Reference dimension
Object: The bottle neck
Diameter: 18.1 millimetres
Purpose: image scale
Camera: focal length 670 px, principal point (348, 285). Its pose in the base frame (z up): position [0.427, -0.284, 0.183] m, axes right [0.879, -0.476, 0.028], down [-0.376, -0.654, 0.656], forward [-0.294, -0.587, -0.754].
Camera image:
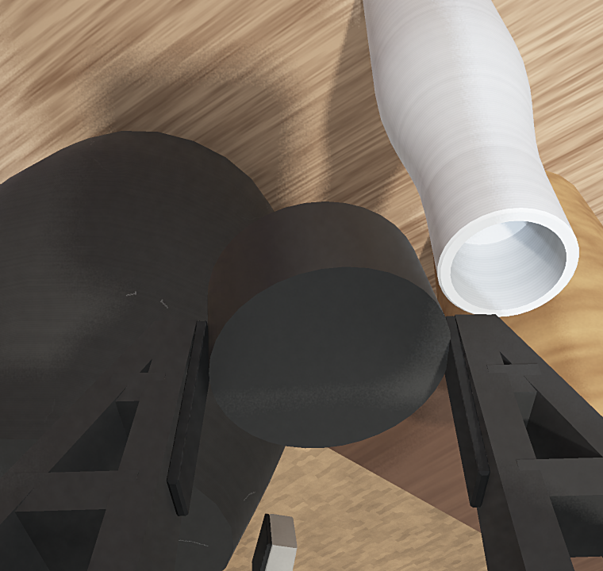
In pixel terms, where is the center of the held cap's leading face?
(316, 293)
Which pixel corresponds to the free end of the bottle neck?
(508, 267)
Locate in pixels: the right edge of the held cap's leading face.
(418, 266)
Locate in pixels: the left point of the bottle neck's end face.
(438, 279)
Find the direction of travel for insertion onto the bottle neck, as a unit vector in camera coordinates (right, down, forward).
[-0.03, -0.66, 0.75]
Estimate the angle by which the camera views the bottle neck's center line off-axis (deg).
42°
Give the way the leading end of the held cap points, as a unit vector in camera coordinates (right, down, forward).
[-0.18, -0.59, 0.79]
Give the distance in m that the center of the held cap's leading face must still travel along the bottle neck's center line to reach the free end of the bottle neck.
0.0097 m
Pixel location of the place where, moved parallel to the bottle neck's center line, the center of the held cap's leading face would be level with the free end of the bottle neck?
(316, 241)
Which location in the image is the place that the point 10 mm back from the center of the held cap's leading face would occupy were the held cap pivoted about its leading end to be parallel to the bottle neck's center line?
(315, 359)
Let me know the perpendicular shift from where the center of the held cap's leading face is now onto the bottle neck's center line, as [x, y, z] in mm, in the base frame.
[19.1, -15.8, 0.0]
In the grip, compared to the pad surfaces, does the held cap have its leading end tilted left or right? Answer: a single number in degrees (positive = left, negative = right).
8
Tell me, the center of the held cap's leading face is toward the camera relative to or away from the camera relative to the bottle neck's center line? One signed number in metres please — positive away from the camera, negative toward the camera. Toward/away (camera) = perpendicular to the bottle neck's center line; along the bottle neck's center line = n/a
-0.0094
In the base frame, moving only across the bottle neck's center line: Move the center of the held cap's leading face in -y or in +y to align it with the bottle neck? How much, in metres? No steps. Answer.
-y, 0.0158 m
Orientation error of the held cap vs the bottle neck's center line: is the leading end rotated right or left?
left
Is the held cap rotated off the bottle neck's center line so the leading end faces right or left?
left
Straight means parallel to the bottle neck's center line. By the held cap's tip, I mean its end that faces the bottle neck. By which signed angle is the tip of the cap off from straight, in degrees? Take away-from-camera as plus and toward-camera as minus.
+2°
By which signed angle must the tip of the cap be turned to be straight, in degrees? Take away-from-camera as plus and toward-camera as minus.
-2°
